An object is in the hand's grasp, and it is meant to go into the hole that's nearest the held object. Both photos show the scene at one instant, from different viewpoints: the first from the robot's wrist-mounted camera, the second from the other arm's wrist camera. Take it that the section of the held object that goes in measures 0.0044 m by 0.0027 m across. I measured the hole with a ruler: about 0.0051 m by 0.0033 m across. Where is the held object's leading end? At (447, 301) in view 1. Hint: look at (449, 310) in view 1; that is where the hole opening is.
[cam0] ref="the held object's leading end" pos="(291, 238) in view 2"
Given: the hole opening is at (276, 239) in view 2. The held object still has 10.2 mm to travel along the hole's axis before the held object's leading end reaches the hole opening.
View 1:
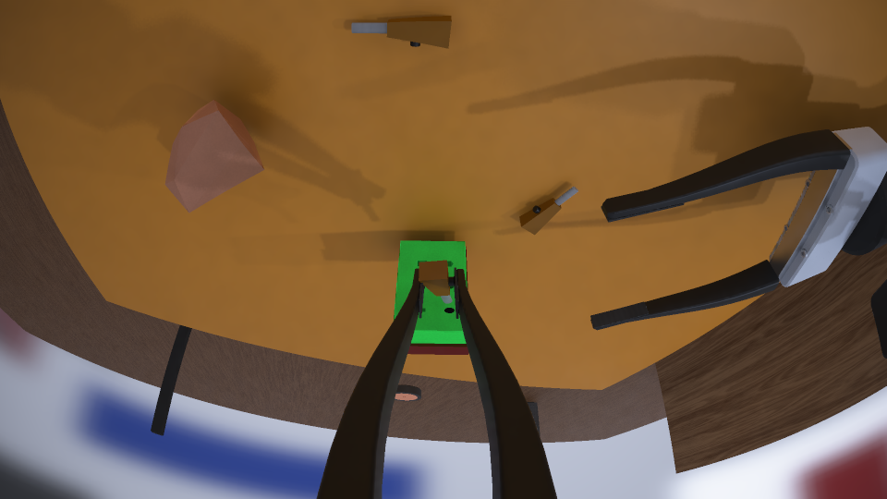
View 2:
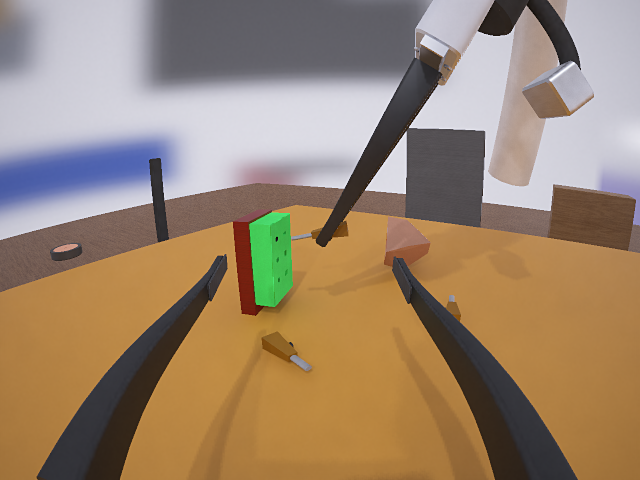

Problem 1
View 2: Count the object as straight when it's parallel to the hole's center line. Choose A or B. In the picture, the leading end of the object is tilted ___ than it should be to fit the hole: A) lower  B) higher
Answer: A
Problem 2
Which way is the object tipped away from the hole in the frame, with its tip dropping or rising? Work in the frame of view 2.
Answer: dropping
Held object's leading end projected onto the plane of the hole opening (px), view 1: (447, 311)
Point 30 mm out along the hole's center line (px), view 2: (321, 241)
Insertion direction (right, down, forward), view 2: [-0.96, -0.06, 0.26]
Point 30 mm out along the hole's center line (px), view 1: (451, 276)
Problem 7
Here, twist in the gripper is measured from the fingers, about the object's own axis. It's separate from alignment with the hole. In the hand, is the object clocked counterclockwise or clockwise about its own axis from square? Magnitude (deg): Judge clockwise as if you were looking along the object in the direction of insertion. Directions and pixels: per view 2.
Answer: Unclear from this view: somewhere between 22° clockwise and 9° counterclockwise. I'd look again from closer, or from another side.
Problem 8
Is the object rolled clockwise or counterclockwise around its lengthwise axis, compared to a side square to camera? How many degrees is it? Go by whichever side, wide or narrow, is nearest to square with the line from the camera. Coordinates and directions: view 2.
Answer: Hard to tell from this view: somewhere between 40° clockwise and 28° counterclockwise. I'd look again from closer, or from another side.
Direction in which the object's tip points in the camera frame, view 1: [0.16, 0.44, 0.88]
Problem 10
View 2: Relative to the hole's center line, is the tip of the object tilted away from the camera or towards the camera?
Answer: Towards
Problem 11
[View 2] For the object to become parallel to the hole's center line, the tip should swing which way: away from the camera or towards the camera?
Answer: Away
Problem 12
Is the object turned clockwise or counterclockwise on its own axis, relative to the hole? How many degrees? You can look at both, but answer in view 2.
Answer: Unclear from this view: probably between 5° clockwise and 26° counterclockwise. I'd look again from closer, or from another side.
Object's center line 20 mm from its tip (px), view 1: (440, 285)
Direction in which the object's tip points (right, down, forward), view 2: [-0.97, 0.18, 0.14]
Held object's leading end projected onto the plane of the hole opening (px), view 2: (277, 237)
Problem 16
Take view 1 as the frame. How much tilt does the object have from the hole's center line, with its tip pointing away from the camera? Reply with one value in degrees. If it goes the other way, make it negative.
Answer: +12
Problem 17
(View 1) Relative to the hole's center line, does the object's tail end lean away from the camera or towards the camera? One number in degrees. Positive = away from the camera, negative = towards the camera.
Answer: -12
